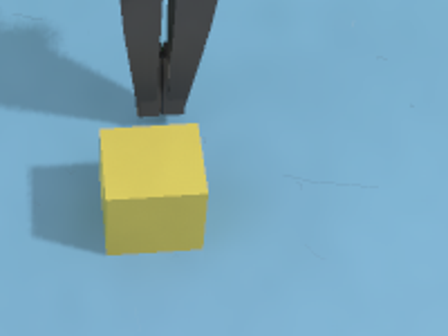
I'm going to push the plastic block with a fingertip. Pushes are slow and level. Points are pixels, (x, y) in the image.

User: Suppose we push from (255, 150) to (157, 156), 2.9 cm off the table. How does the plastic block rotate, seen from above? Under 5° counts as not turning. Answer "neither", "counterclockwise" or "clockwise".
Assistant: counterclockwise
